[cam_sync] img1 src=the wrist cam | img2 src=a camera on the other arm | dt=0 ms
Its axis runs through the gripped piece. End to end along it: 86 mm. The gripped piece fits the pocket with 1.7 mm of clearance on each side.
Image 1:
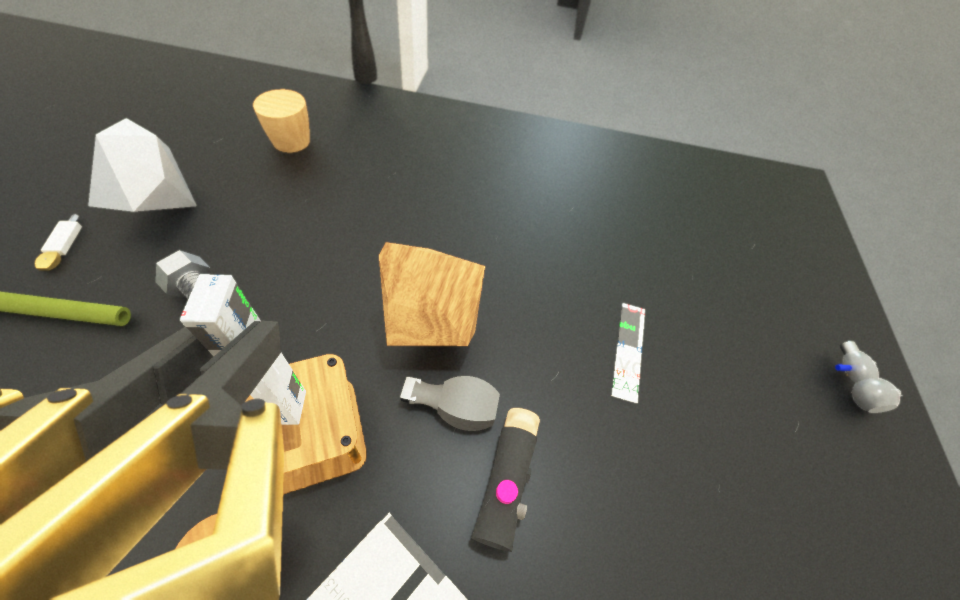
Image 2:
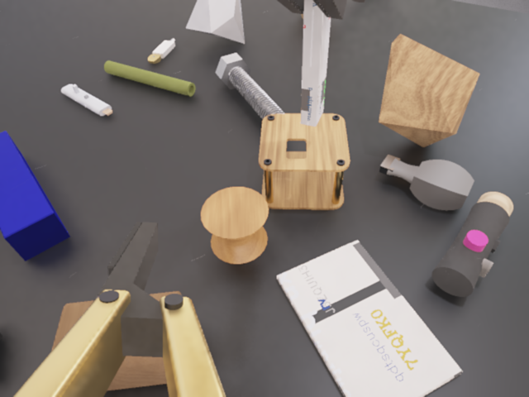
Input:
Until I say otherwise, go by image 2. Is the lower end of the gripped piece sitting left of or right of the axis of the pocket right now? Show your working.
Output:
Leading end at [312, 117], pocket at [296, 148]
Gap along the axis ≈ 21.4 mm
Pushed straight in, it lands at [310, 146]
Its miss has a component of 14.0 px right
Scale that way ≈ 1.65 px/mm
Offset = 14.0 / 1.65 = 8.5 mm
=> Right

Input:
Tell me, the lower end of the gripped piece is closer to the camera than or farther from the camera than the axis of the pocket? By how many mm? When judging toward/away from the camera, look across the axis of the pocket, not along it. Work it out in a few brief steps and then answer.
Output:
Image 2: leading end at [312, 117], pocket at [296, 148]
Image 1: leading end at [292, 407], pocket at [286, 431]
Let g be the gap along the axis, d the offset away from image 2's camera, and s the offset to the right in image 2
s ≈ 8.5 mm
In image 2 it looks 17.3 mm out along the axis: 0.76 g + 0.65 d - 0.02 s = 17.3
In image 1 it looks 8.1 mm across the axis (right is positive): 0.54 d + 0.84 s = 8.1
Solving: g = 21.5 mm, d = 1.8 mm
=> Farther, 1.8 mm

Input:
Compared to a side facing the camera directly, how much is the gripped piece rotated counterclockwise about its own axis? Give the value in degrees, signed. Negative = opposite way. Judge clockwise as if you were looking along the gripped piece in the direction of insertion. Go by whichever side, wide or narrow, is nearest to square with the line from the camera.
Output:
-15

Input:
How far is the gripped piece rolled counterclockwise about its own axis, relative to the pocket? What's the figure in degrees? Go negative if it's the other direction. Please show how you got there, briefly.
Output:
Across its leading end, its midline runs from [304, 116] to [319, 119]
Matched to the pocket, that would run from [304, 117] to [319, 117]
So it's rolled about 18° clockwise
=> -18

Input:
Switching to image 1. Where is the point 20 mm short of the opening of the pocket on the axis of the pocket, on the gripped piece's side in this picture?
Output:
[273, 417]

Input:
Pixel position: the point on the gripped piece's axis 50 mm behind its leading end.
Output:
[252, 356]

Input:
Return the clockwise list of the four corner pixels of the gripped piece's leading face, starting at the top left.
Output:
[285, 390], [306, 390], [299, 424], [277, 424]

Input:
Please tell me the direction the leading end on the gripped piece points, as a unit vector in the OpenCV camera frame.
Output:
[-0.09, 0.56, 0.83]

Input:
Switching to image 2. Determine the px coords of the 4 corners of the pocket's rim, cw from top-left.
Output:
[286, 138], [306, 138], [306, 158], [285, 158]

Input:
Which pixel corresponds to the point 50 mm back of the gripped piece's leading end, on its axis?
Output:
[316, 30]

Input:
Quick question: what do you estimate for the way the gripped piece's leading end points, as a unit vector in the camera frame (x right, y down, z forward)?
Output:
[0.04, 0.67, 0.74]

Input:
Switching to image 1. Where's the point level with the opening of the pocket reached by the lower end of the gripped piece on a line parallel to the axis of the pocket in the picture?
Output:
[304, 422]

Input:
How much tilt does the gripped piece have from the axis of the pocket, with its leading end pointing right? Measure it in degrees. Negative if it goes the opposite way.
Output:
0
